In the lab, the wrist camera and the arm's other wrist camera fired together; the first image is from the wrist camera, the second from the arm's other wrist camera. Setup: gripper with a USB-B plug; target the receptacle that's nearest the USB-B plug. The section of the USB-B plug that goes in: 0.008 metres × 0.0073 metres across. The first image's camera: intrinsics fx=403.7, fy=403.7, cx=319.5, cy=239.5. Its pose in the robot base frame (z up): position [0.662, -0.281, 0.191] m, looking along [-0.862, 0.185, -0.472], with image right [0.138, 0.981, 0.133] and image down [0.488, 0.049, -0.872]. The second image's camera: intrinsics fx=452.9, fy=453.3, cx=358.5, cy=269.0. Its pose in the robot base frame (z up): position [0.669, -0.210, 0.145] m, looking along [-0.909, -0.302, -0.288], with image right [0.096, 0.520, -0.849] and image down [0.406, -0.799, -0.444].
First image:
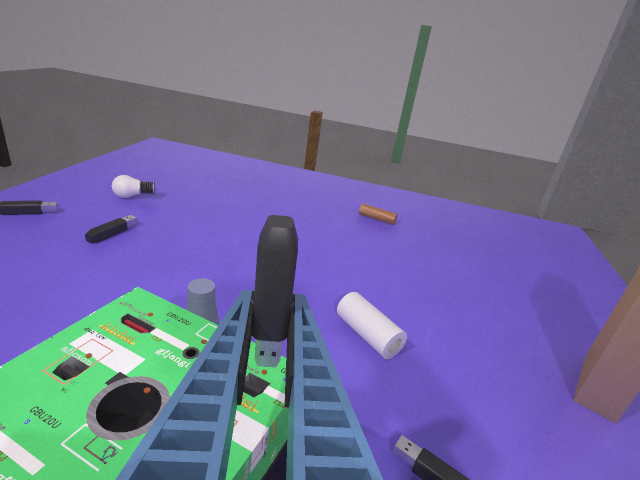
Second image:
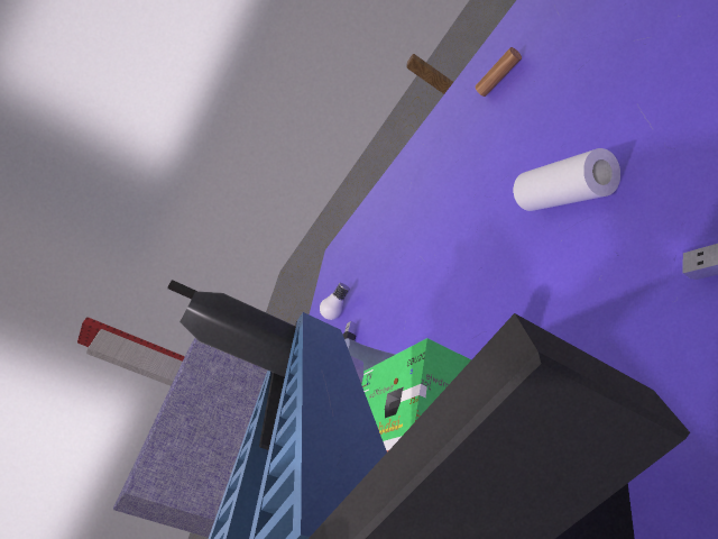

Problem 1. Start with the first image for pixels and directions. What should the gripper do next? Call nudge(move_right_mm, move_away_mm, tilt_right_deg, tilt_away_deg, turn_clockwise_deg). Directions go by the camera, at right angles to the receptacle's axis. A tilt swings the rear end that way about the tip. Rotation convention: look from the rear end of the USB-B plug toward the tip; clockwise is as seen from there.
nudge(-3.8, 2.3, 0, 0, 29)
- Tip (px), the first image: [267, 358]
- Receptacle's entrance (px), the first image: [253, 385]
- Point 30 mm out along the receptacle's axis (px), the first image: [258, 314]
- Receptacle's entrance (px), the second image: [392, 403]
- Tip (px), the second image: [356, 380]
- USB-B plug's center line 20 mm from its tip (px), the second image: [290, 351]
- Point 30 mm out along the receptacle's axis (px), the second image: [300, 363]
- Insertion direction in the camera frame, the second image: [0.85, 0.44, 0.29]
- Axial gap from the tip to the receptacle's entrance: 15 mm
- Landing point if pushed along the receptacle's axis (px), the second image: [401, 400]
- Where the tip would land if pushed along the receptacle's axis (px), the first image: [264, 391]
